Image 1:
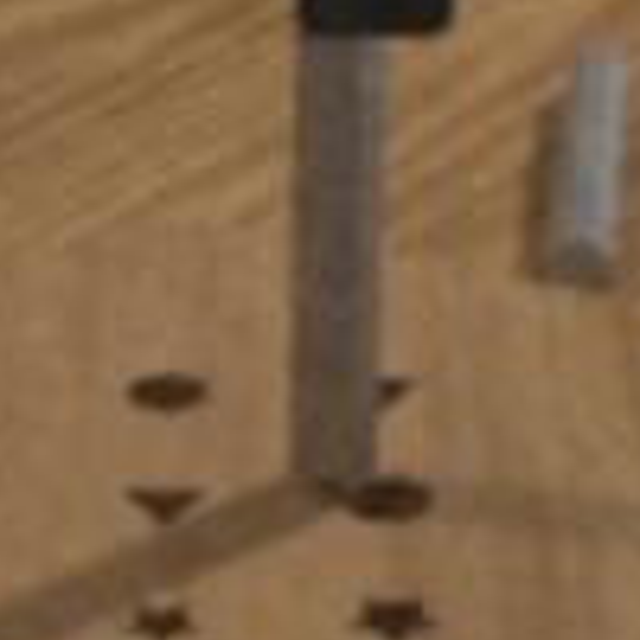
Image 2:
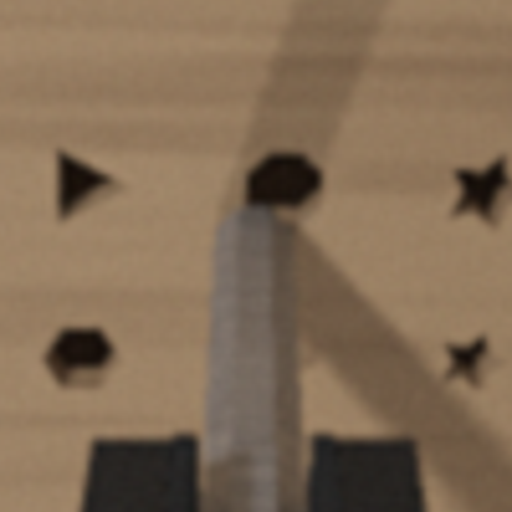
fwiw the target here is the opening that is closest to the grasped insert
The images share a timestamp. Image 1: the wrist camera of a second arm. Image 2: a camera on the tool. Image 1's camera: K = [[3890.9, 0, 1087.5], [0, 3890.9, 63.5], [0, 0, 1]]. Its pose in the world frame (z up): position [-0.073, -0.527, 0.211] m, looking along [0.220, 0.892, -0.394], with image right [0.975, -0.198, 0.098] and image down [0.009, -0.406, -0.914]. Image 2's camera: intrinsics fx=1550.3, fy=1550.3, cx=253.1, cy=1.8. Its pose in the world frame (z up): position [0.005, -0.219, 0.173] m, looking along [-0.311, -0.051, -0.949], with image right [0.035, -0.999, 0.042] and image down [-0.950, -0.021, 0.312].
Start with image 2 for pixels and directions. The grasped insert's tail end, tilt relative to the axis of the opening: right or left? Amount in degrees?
left, 2°
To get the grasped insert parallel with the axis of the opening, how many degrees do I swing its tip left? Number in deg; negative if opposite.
2
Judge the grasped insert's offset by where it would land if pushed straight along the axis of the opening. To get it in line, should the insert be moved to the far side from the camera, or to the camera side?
To the camera side, 4.1 mm.
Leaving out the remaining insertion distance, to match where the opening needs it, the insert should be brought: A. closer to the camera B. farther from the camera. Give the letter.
A
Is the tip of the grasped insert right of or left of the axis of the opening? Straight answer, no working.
left
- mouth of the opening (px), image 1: x=385, y=499
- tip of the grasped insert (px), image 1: x=331, y=464
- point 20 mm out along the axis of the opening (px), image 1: x=392, y=293
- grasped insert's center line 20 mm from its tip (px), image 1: x=336, y=254
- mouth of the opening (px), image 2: x=286, y=190
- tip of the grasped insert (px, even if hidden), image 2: x=253, y=241
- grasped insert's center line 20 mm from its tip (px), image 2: x=253, y=351
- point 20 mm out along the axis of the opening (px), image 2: x=300, y=292
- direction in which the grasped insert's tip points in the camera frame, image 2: [0.00, -0.31, 0.95]
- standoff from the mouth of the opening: 0.0018 m
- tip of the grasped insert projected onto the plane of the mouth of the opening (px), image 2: x=252, y=232
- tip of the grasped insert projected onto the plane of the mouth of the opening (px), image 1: x=331, y=482
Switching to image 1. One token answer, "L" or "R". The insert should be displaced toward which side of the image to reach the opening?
R
